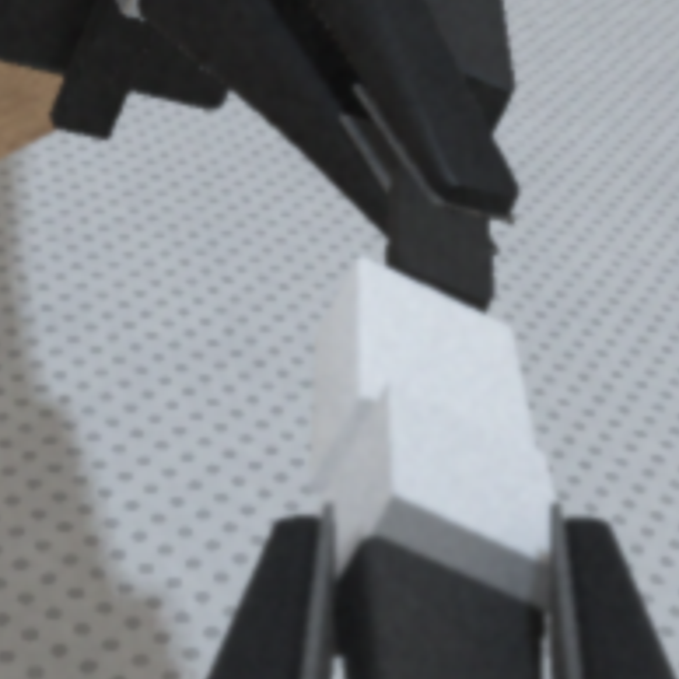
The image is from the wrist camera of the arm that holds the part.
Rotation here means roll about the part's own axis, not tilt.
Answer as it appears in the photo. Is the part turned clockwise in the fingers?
Yes

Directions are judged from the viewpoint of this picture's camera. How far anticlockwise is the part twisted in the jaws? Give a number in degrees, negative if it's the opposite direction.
-28

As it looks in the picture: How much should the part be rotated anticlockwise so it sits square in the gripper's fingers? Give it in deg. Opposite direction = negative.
28
